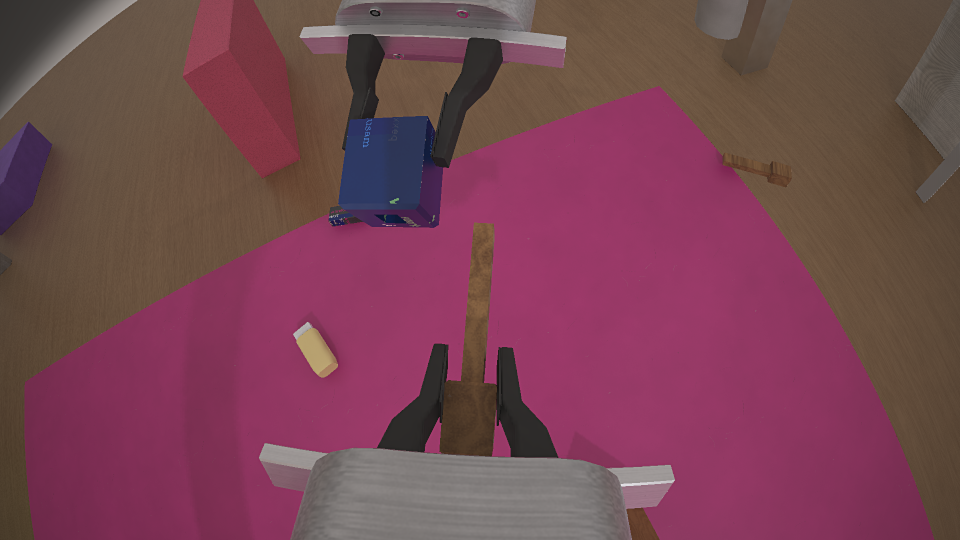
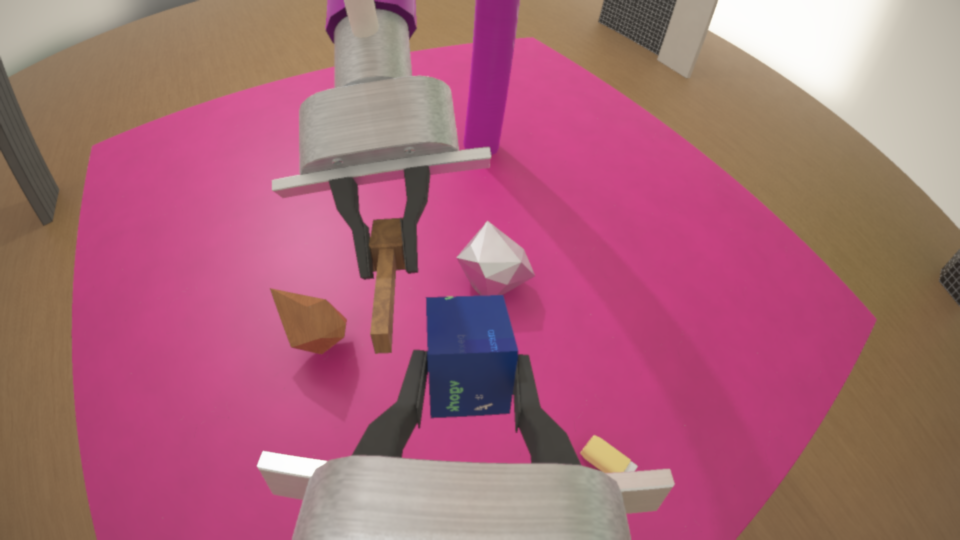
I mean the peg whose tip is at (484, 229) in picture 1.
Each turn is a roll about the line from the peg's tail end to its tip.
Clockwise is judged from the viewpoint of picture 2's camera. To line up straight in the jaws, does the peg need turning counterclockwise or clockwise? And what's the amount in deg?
Counterclockwise, 4°
